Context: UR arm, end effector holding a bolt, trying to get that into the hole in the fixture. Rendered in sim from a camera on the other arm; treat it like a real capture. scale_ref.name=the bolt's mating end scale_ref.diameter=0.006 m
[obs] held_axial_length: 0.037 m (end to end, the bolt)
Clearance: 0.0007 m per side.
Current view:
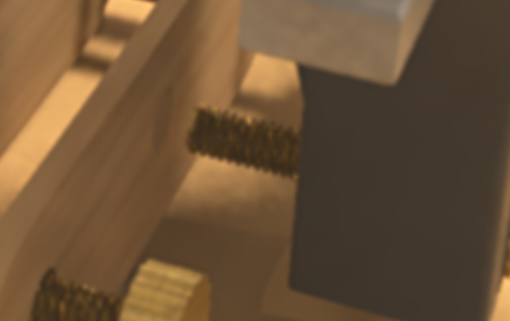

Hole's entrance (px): (162, 118)
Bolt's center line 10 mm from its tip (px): (278, 150)
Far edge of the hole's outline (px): (170, 120)
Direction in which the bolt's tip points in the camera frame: [-0.90, -0.18, 0.39]
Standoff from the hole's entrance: 4 mm
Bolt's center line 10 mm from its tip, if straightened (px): (278, 149)
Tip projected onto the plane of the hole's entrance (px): (163, 120)
